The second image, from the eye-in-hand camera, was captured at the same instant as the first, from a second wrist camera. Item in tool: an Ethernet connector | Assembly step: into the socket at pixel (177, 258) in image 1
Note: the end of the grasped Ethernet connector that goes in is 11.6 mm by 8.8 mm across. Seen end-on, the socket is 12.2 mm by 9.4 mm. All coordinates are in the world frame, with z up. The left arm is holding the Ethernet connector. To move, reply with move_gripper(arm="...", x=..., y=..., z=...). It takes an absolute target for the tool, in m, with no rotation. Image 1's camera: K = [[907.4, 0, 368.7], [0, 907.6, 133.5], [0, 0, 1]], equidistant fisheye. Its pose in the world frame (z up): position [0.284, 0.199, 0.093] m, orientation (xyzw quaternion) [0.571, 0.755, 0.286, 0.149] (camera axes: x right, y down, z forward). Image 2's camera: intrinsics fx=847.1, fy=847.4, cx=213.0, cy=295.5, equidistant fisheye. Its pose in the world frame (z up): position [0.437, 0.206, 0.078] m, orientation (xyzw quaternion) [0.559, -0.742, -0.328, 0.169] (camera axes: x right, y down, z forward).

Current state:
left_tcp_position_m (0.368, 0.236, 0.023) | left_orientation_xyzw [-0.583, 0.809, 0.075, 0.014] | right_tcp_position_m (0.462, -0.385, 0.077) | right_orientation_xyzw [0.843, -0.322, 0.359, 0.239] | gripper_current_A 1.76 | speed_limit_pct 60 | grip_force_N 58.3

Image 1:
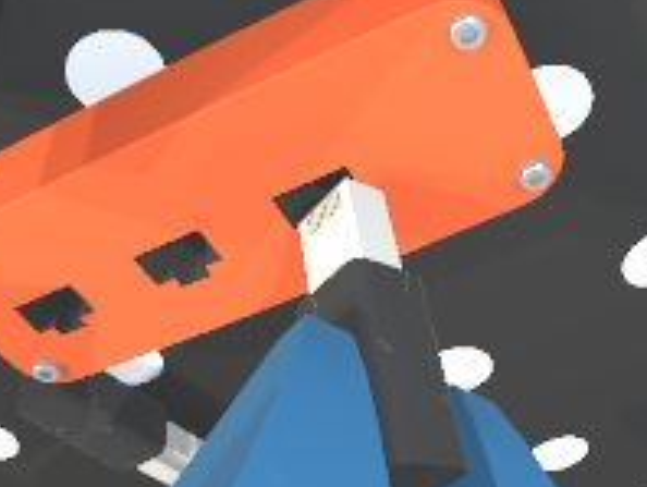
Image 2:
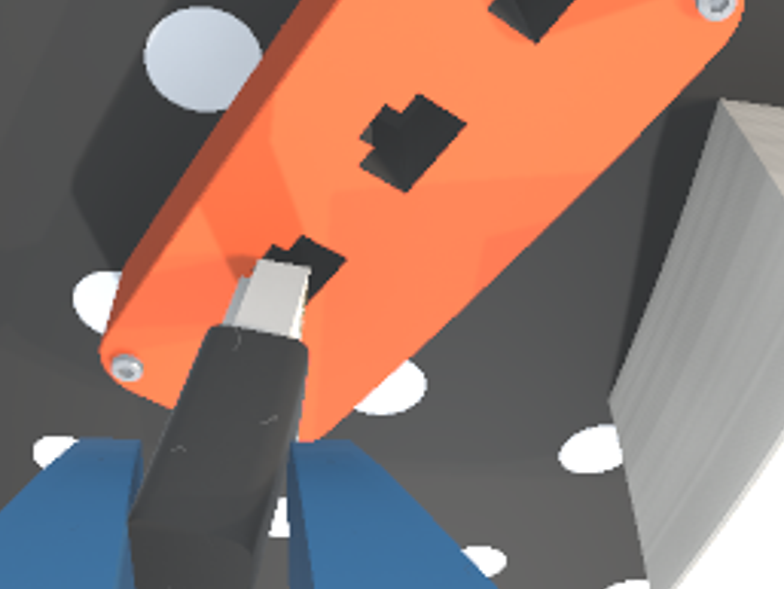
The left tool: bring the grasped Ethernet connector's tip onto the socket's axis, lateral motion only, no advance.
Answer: move_gripper(arm="left", x=0.386, y=0.215, z=0.023)
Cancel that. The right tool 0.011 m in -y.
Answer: move_gripper(arm="right", x=0.462, y=-0.396, z=0.077)
